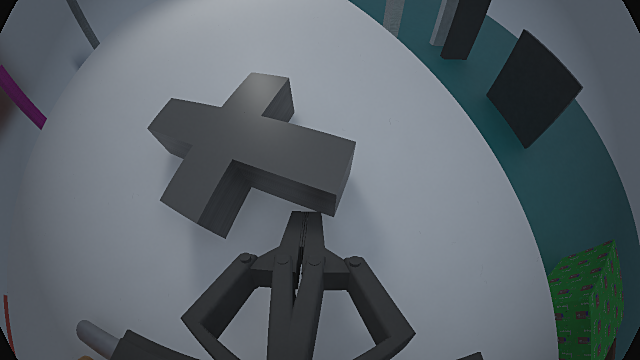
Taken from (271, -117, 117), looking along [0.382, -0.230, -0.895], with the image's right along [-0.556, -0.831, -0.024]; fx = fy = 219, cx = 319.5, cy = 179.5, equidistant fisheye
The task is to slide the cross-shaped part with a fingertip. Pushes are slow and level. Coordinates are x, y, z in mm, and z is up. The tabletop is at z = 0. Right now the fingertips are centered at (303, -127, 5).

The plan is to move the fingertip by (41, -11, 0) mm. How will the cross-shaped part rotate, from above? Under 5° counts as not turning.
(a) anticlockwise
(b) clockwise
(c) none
a
